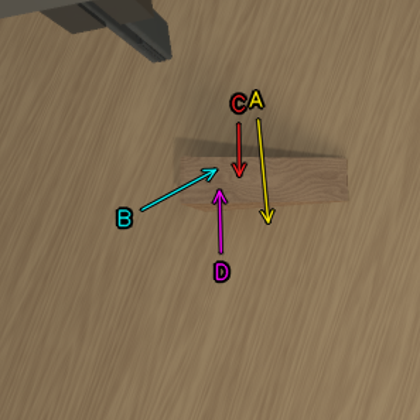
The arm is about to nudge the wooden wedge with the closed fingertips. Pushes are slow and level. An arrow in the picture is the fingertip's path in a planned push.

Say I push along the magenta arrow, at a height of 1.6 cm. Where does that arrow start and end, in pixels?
From (221, 252) to (219, 191)

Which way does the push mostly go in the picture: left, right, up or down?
up

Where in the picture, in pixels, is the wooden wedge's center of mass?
(249, 183)

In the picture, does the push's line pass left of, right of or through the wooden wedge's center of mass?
Left of it

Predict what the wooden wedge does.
It slides, and turns clockwise by about 20° (seen from above).
